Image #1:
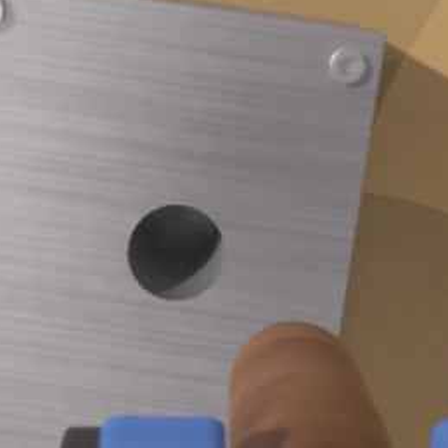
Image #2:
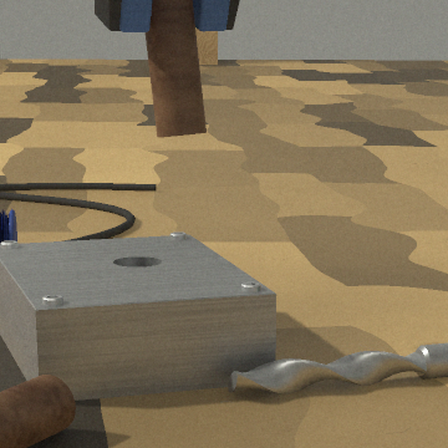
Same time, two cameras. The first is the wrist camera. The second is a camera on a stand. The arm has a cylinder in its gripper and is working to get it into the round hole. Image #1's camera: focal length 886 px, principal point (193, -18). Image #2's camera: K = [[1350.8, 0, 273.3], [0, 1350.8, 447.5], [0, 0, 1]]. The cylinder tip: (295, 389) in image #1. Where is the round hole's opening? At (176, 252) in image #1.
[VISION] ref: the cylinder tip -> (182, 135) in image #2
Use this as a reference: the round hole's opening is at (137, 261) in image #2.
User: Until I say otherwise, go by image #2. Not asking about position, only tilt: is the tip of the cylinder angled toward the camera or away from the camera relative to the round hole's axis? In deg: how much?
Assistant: Toward, 6 deg
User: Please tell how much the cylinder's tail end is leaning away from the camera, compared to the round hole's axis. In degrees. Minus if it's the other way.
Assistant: +6
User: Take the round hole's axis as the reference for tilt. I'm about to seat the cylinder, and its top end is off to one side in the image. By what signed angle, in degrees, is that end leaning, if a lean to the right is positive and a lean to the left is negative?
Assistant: -6°
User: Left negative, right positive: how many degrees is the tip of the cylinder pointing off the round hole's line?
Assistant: 6°
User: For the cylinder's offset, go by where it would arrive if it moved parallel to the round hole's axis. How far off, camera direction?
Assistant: 2 mm too far from the camera.
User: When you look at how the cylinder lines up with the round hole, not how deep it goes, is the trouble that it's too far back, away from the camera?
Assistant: Yes
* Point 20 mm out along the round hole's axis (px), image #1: (174, 302)
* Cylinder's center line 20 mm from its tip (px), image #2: (174, 64)
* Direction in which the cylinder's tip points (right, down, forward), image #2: [0.10, 0.97, 0.24]
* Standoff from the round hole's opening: 37 mm
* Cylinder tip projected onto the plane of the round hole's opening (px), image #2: (183, 259)
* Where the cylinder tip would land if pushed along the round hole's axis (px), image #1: (264, 273)
